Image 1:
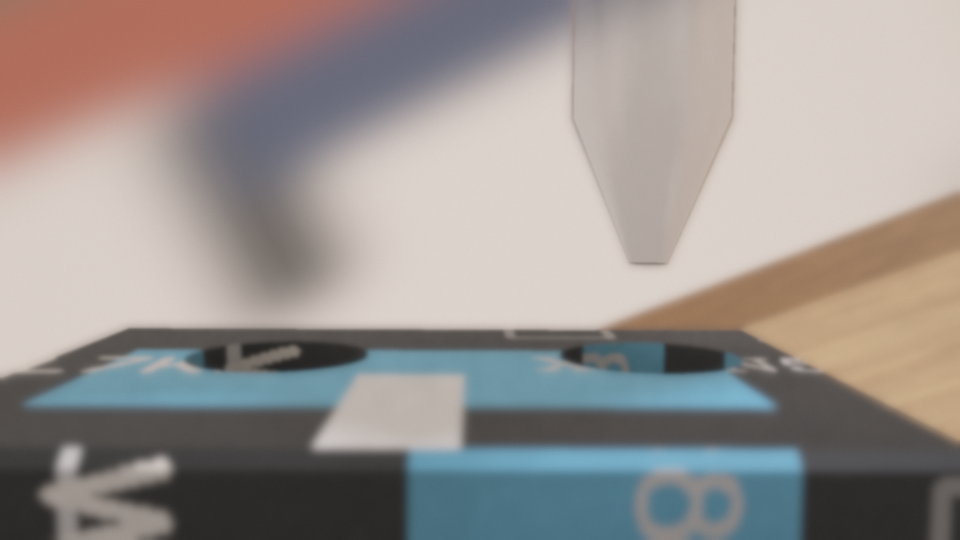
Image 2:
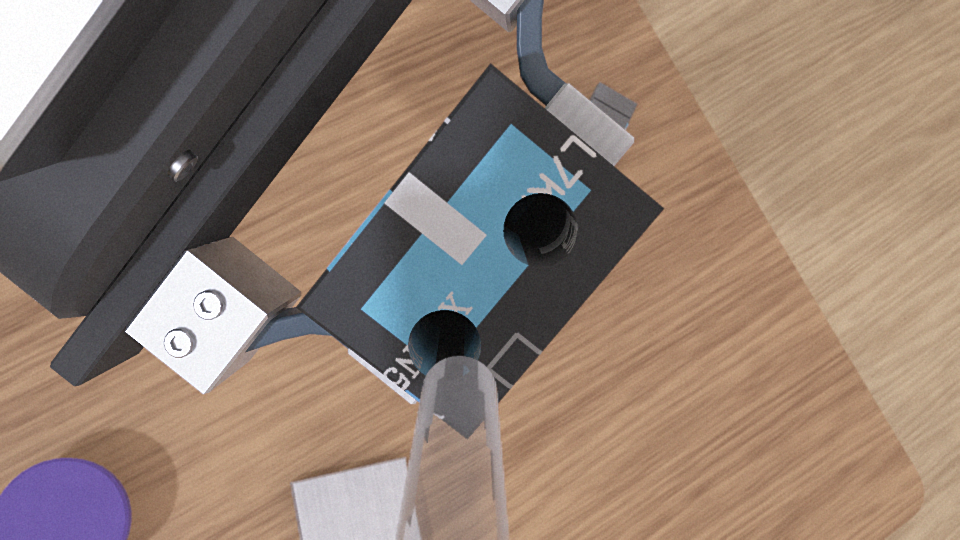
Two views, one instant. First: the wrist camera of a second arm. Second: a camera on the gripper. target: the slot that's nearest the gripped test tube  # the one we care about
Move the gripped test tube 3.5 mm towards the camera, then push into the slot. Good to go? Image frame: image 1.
Yes. It's already straight, so go ahead.
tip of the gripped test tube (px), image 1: (648, 264)
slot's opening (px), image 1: (649, 357)
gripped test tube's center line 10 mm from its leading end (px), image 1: (651, 102)
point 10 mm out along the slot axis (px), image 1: (653, 188)
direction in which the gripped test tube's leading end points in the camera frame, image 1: [0.00, 1.00, 0.08]
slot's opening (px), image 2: (444, 345)
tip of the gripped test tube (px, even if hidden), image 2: (460, 372)
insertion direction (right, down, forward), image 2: [-0.01, -0.18, 0.98]
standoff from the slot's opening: 5.3 mm
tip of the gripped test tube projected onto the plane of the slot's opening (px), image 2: (460, 362)
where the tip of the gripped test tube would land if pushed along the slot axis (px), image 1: (646, 347)

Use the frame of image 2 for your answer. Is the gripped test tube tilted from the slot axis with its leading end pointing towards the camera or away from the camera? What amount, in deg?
0.0°
